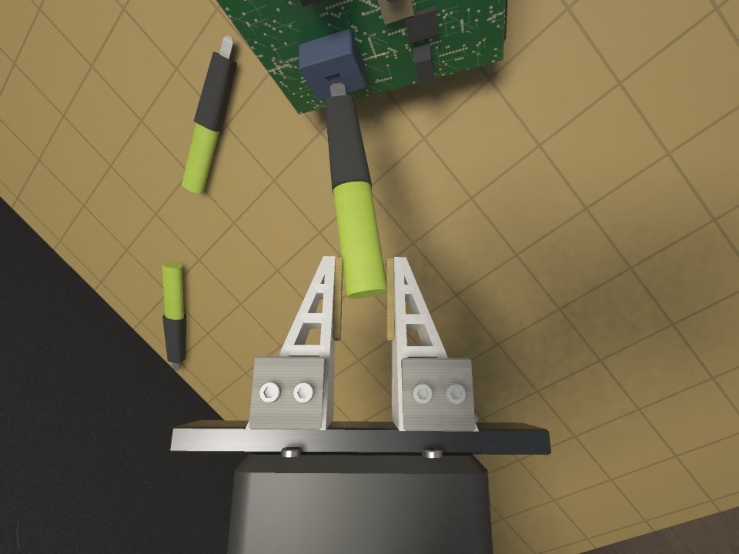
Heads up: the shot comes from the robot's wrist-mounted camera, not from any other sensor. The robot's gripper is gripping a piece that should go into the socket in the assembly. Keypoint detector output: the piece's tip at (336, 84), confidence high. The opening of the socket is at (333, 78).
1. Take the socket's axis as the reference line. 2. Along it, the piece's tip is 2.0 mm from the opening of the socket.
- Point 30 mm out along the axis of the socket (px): (335, 151)
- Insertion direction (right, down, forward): [-0.04, -0.96, 0.28]
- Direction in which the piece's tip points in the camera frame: [-0.14, -0.94, 0.30]
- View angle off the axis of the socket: 46°
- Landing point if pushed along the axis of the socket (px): (336, 80)
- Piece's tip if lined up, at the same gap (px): (333, 82)
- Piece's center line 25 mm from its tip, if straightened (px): (338, 144)

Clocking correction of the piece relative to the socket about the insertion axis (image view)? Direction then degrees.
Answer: CCW 16 deg

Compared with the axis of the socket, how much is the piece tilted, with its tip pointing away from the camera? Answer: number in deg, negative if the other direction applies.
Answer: 2

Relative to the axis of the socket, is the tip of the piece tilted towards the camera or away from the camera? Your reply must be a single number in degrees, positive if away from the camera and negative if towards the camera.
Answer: 2

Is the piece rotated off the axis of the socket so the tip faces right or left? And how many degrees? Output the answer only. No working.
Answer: 5° left

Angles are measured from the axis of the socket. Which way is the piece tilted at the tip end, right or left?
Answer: Left

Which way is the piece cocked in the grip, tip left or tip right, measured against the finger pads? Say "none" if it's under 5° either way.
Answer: Left

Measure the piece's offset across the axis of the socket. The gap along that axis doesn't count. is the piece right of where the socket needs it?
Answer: yes

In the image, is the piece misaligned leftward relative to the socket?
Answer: No
